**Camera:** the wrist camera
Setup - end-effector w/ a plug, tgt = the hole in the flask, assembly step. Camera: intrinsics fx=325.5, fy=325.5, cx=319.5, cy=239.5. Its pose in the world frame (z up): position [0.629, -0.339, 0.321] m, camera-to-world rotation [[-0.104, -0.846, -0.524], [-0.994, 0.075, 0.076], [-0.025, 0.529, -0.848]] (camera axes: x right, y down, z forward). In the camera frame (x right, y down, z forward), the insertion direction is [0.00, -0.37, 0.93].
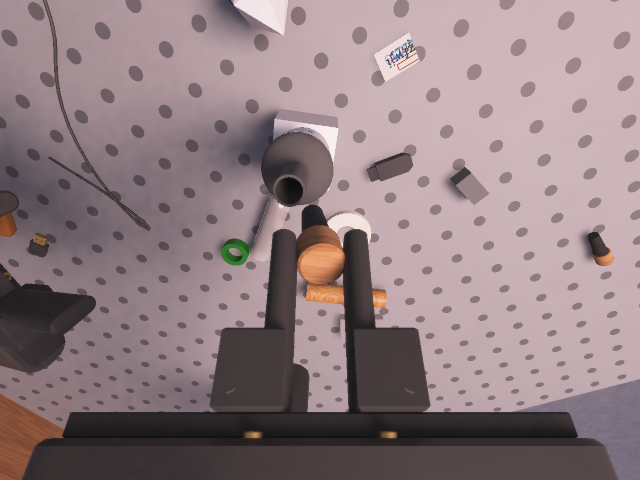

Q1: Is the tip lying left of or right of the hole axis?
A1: right
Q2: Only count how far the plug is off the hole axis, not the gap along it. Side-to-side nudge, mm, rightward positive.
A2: -11.0 mm
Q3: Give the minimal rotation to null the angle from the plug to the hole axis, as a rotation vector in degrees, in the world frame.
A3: [-5, 8, 1]
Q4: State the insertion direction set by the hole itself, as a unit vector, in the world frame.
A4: [-0.18, 0.04, -0.98]
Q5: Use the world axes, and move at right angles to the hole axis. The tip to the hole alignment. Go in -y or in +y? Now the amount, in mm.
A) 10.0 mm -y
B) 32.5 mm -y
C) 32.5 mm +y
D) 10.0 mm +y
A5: D
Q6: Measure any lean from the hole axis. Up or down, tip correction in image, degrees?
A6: Down 7°
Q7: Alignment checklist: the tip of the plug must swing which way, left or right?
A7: right
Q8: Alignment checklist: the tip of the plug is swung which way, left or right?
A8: left
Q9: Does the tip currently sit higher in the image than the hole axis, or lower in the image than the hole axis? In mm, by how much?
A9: lower, 9.5 mm
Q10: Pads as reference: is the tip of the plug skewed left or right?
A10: left
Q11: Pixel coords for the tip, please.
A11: [312, 214]
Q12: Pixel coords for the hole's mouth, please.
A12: [289, 190]
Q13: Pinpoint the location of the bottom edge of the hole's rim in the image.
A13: [289, 204]
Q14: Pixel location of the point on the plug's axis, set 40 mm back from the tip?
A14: [321, 260]
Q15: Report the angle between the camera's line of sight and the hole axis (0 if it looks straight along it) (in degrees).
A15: 14°
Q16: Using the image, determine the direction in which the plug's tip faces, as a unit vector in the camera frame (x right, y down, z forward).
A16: [-0.10, -0.48, 0.87]
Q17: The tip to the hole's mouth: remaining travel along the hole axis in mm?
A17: Hard to tell when looking along the axis: about 1 to 18 mm. A side view would settle it.
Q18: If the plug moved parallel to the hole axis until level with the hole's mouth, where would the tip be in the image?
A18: [312, 210]
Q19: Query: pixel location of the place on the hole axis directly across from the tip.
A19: [287, 194]
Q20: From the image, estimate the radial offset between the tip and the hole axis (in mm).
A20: 14.5 mm
